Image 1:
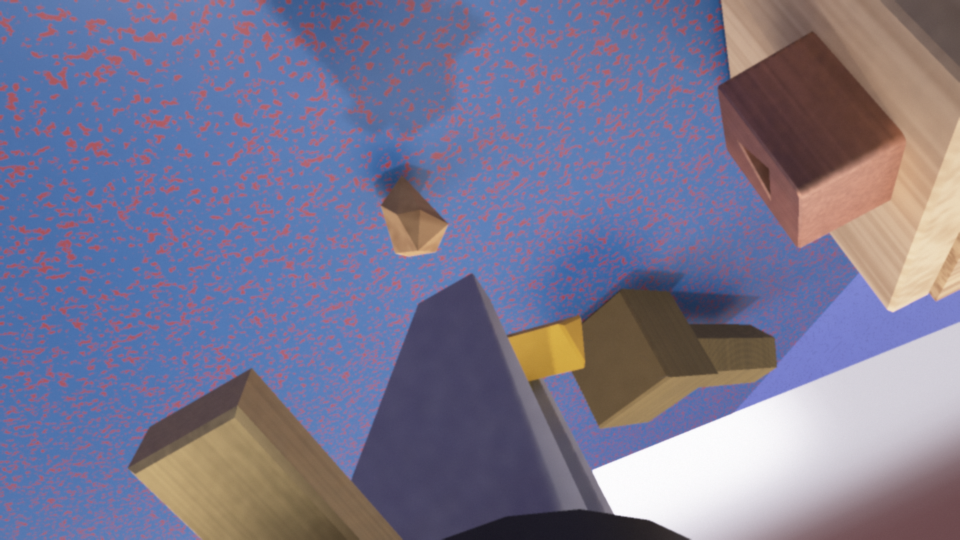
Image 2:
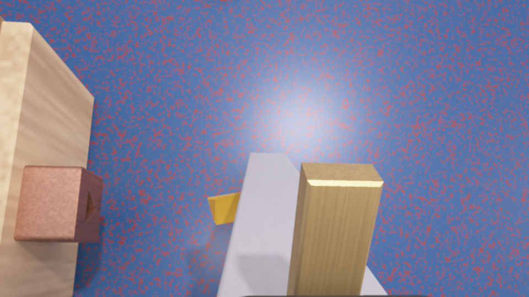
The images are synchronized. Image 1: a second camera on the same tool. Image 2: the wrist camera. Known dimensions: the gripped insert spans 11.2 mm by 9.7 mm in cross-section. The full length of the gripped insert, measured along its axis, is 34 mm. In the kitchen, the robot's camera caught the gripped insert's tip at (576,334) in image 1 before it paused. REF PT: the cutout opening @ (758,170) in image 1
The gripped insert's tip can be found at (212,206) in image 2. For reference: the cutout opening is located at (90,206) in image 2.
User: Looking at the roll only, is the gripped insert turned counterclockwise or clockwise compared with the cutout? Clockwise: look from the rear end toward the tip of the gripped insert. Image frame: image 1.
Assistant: counterclockwise
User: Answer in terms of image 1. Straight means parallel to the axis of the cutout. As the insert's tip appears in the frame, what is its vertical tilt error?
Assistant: Tip tilted down
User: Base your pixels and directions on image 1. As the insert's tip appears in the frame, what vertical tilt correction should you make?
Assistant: Tip tilted up
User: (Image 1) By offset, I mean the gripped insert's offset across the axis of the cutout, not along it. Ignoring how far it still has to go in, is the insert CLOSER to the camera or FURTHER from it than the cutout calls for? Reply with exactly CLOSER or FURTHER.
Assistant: CLOSER
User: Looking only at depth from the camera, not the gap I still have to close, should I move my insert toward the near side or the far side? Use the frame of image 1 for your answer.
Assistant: Toward the far side.
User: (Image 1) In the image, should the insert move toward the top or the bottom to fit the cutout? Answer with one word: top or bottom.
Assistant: top
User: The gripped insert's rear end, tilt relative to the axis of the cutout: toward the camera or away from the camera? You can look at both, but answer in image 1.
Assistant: away
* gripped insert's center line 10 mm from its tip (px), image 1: (531,346)
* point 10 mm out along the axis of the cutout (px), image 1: (710,196)
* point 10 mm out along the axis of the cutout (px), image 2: (118,207)
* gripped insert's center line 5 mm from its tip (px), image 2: (225,204)
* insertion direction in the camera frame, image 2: [-1.00, -0.03, -0.09]
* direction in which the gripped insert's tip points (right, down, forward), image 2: [-0.90, 0.10, -0.43]
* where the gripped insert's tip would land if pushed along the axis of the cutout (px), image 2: (79,204)
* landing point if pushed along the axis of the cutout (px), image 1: (794,217)
